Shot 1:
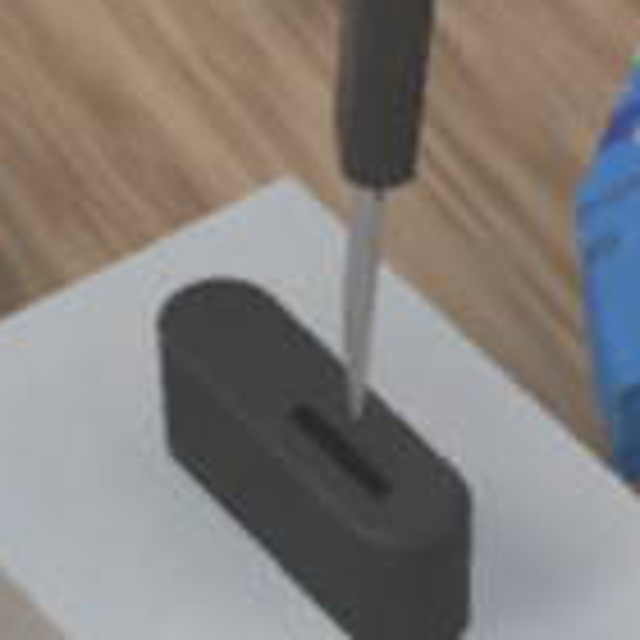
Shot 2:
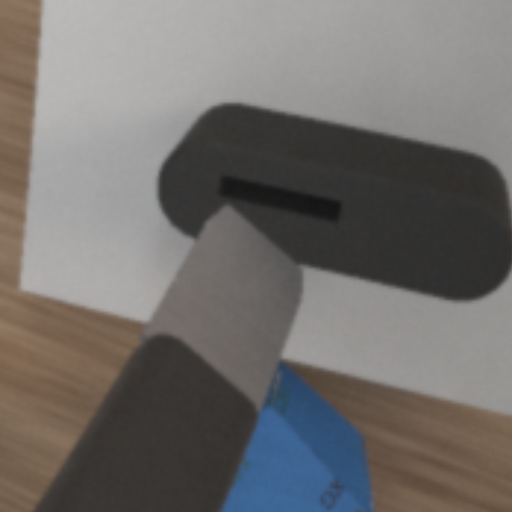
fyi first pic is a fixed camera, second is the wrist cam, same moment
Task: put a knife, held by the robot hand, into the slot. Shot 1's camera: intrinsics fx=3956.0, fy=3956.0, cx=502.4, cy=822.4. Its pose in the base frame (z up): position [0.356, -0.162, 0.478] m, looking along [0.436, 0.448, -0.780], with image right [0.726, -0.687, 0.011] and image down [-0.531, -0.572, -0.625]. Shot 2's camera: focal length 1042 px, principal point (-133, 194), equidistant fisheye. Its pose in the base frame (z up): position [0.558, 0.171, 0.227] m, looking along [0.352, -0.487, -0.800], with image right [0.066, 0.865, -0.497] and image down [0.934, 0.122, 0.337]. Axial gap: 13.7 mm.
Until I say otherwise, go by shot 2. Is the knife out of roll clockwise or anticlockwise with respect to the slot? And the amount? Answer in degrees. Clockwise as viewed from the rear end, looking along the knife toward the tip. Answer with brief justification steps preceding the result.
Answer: Across its tip, its midline runs from (226, 205) to (301, 271)
Matched to the slot, that would run from (216, 226) to (313, 250)
So it's rolled about 31° clockwise
Answer: Clockwise, 31 degrees
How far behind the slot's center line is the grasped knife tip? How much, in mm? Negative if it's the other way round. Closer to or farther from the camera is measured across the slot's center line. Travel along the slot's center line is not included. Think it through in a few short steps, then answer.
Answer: Shot 2: tip at (264, 238), slot at (279, 198)
Shot 1: tip at (350, 379), slot at (341, 450)
Let g be the gap along the axis, d the offset away from shot 2's camera, and s the offset to the right in shot 2
s ≈ 0.4 mm
In shot 2 it looks 6.9 mm out along the axis: 0.37 g + 0.93 d = 6.9
In shot 1 it looks 10.3 mm out along the axis: 0.7 g + 0.28 d + 0.66 s = 10.3
Solving: g = 13.5 mm, d = 2.0 mm
Answer: 2.0
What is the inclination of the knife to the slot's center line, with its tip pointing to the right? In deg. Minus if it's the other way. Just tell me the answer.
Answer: 0
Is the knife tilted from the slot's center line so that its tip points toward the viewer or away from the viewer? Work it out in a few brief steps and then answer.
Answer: If it were straight, the knife would be seen about 24° from end-on
It's seen about 30° from end-on
Its rear end leans 30 - 24 = 6° away from the viewer, so its tip points toward the viewer
Answer: Toward
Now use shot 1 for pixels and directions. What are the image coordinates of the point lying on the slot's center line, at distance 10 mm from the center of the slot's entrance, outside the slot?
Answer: (339, 402)
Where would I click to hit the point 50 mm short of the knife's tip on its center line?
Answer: (377, 108)
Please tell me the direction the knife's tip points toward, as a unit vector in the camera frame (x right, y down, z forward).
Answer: [-0.10, 0.65, 0.75]
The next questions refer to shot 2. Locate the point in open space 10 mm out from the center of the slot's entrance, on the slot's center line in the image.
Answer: (270, 219)
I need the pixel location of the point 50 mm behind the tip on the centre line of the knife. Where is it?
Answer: (178, 419)
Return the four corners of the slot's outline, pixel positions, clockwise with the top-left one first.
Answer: (220, 174), (342, 201), (338, 222), (217, 195)
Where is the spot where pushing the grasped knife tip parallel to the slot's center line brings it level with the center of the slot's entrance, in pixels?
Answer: (277, 209)
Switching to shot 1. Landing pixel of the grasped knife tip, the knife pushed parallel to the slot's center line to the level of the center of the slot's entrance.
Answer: (352, 444)
